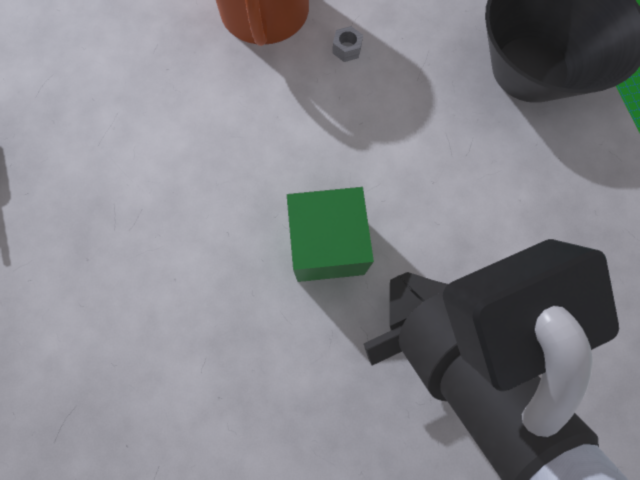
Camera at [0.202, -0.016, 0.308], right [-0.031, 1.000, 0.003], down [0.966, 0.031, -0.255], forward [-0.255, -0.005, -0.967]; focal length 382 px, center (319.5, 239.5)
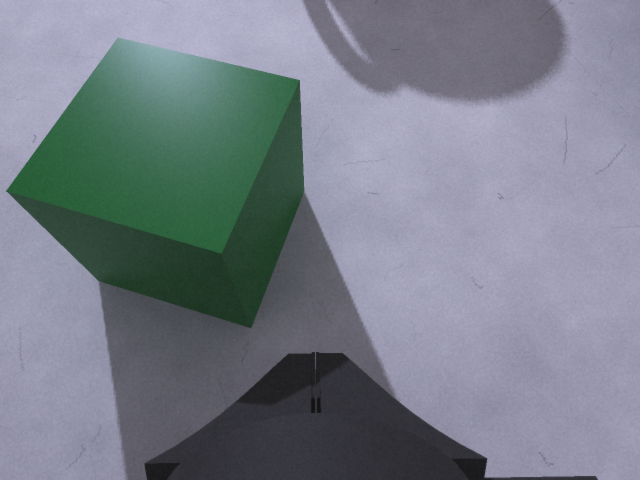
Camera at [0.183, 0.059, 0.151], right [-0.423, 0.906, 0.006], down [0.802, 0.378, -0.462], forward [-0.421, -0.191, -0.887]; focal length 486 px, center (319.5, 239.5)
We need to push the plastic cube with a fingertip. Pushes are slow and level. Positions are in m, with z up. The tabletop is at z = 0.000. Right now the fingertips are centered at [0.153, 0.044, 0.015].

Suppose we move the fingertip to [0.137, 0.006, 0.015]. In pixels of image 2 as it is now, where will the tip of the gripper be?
[226, 259]

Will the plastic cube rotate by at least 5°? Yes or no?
Yes

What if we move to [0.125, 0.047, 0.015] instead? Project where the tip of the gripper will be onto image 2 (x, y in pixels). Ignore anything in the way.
[362, 280]

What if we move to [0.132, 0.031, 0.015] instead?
[306, 278]

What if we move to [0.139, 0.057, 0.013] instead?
[376, 335]

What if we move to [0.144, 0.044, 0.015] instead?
[329, 330]
